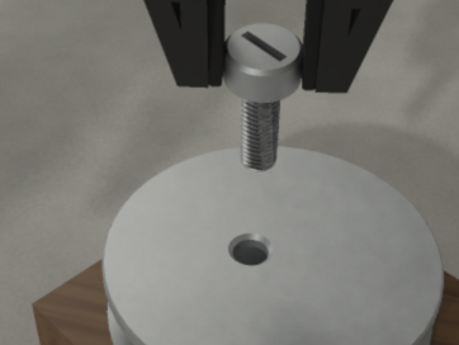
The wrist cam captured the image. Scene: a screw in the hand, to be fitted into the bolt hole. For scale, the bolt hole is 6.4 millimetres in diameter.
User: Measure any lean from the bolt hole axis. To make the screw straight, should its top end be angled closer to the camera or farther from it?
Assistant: It should be angled farther from the camera.

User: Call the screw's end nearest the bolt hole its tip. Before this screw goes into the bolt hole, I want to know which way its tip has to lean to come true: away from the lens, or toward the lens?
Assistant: Toward the lens

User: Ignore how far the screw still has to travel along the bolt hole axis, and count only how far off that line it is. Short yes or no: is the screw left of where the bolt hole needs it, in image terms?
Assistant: No
